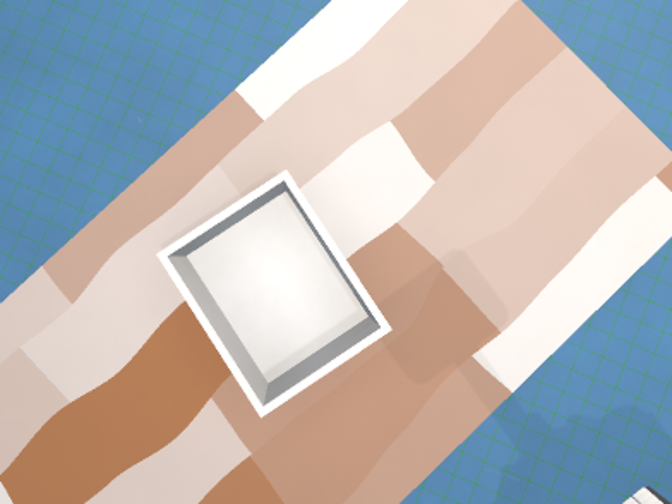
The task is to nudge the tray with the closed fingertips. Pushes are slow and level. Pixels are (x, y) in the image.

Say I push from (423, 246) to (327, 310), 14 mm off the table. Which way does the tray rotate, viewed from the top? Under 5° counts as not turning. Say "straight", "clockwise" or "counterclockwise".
clockwise
